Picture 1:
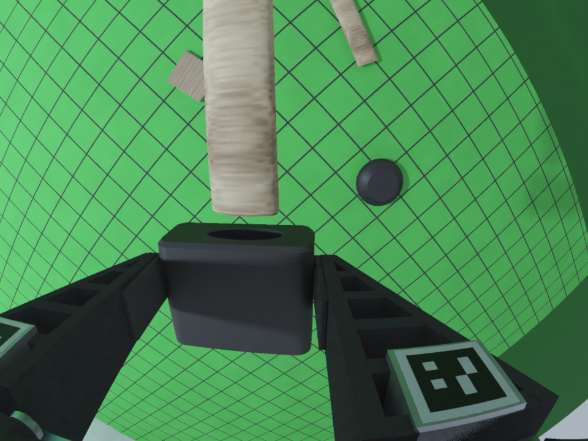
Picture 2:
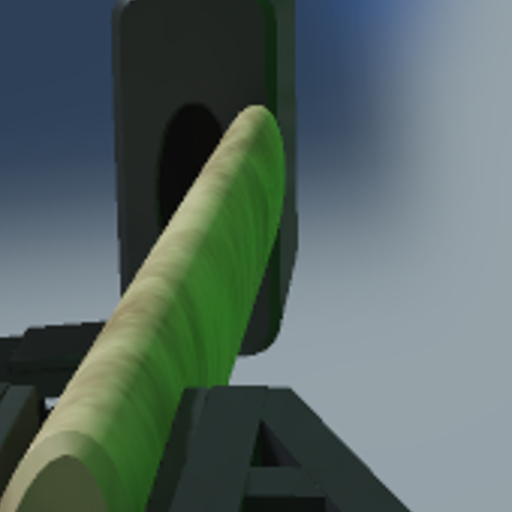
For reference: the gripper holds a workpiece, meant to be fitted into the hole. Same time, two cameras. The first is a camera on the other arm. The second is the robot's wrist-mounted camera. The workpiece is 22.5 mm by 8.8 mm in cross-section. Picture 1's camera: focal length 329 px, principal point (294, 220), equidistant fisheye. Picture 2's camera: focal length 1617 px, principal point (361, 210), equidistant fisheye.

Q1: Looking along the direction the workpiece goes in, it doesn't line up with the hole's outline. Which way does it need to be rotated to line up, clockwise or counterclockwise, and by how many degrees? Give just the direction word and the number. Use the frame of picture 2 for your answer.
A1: counterclockwise 9
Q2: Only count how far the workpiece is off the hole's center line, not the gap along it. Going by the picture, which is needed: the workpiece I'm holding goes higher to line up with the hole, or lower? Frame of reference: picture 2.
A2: lower
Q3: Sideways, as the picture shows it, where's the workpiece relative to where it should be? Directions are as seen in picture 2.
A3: Too far right
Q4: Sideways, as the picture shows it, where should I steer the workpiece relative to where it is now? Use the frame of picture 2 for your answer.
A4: Further left
